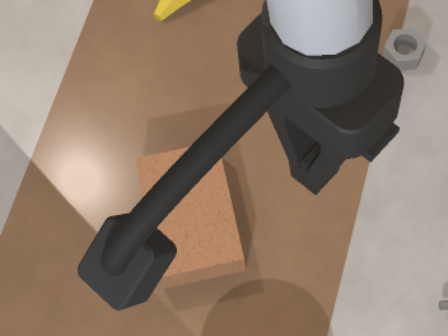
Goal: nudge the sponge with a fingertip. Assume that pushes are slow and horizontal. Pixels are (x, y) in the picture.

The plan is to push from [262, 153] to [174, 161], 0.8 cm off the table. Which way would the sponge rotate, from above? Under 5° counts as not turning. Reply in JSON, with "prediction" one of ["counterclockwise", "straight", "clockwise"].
{"prediction": "counterclockwise"}
